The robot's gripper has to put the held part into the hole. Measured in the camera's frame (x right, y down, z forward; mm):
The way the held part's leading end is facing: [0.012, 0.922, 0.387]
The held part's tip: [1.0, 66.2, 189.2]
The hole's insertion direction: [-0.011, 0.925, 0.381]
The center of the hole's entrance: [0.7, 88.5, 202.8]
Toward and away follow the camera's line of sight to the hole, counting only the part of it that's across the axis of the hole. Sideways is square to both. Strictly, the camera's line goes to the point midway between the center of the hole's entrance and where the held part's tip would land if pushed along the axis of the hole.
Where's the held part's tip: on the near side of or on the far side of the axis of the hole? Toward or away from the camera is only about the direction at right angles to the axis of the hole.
near side
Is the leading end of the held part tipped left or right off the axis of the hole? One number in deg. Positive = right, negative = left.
1
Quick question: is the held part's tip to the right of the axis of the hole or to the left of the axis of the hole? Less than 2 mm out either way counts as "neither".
neither
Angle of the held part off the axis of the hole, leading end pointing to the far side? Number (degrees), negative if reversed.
0
